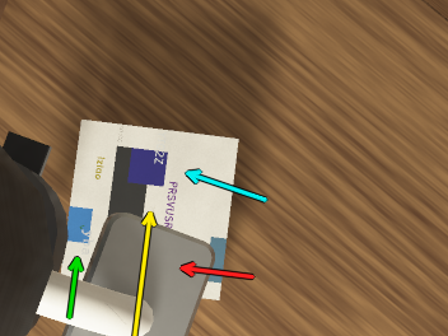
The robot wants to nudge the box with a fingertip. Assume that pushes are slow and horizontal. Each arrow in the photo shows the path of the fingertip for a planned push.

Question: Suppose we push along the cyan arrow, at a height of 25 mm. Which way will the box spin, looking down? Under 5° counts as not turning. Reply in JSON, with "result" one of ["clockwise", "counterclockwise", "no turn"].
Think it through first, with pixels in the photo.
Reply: The push goes from (265, 199) to (188, 173).
In the photo, it goes mostly left.
The center of mass is at (151, 212).
The push's line passes above the center of mass.
Pushing left, above the center of mass, turns it counterclockwise.
Answer: {"result": "counterclockwise"}
